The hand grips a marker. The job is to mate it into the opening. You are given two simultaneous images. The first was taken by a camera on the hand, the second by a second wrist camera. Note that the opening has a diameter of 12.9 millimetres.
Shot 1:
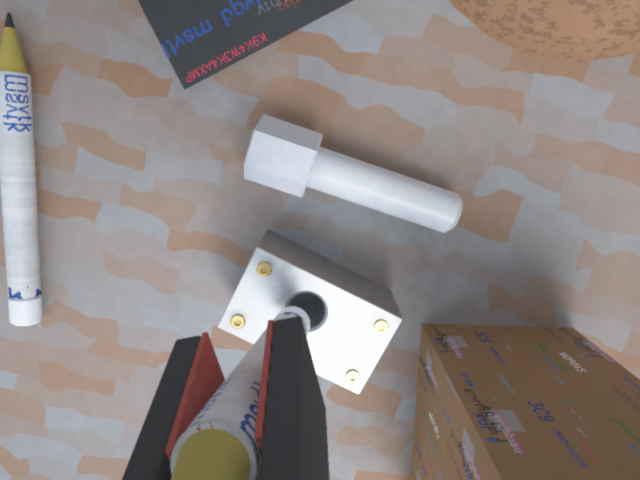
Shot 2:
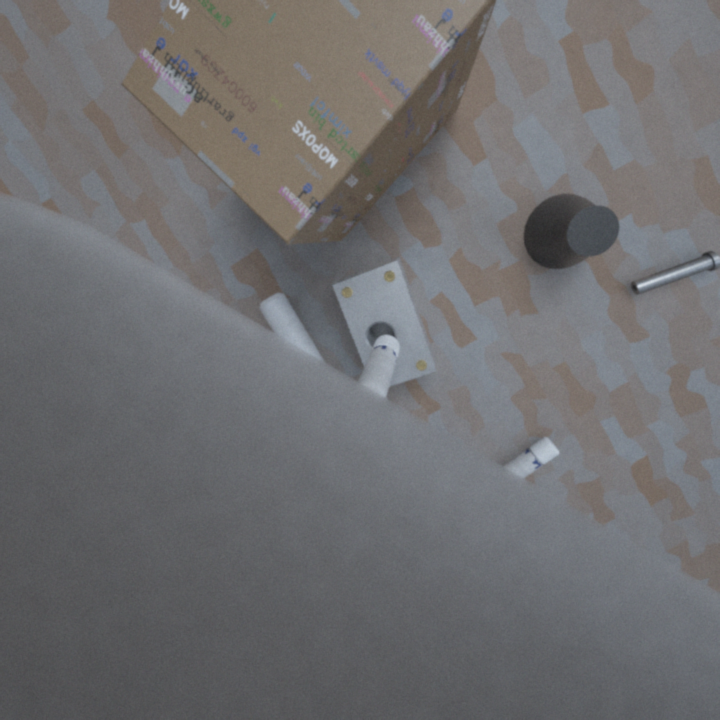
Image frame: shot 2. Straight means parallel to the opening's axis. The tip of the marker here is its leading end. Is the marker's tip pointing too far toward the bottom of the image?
No
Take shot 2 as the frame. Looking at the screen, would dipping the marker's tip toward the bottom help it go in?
Yes
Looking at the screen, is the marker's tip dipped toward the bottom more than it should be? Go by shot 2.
No
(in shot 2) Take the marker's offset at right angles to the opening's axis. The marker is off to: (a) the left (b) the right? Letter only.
b
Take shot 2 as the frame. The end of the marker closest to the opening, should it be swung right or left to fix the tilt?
It should be swung left.
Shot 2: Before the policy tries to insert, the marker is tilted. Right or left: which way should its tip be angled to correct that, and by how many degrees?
Left, 5 degrees
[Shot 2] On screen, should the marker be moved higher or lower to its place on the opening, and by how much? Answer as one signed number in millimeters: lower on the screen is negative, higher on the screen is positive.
+2.0 mm
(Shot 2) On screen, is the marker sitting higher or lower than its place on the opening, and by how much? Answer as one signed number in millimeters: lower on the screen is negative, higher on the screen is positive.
-2.0 mm
